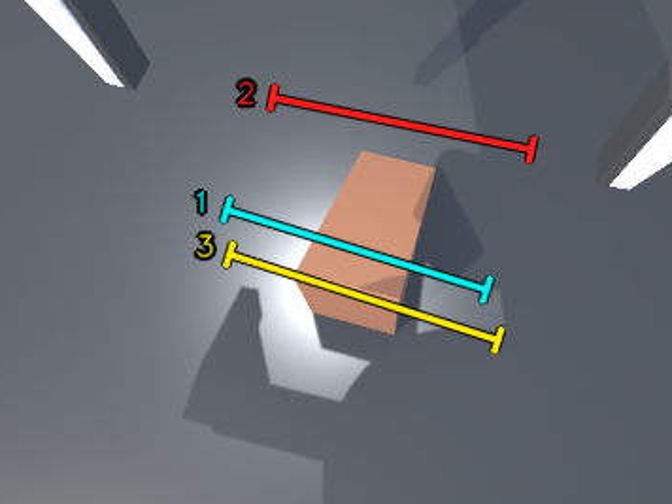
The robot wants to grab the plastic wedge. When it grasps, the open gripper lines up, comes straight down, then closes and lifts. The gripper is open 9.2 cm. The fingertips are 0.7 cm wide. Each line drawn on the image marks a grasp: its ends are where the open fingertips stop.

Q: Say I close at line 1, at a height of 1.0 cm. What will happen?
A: It's held firmly, and lifts cleanly.
